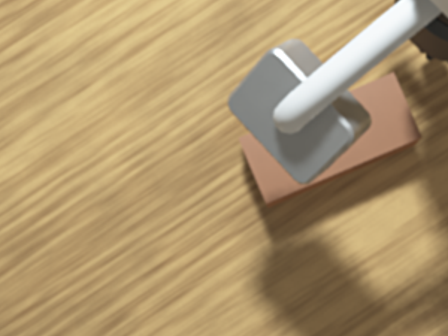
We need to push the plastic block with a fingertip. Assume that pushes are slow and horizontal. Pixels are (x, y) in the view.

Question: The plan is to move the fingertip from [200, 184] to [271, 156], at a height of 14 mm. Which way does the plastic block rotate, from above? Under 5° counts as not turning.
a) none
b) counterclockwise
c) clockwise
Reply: a
